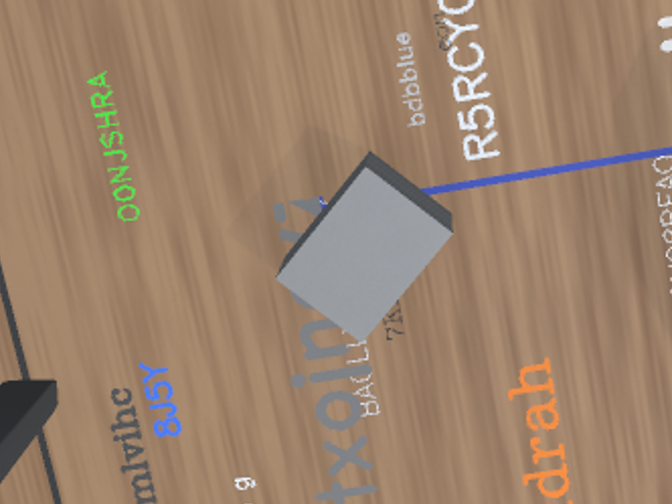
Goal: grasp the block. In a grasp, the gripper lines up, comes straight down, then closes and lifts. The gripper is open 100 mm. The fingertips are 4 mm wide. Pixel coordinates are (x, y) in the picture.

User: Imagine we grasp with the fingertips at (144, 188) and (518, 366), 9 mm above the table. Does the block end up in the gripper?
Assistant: Yes
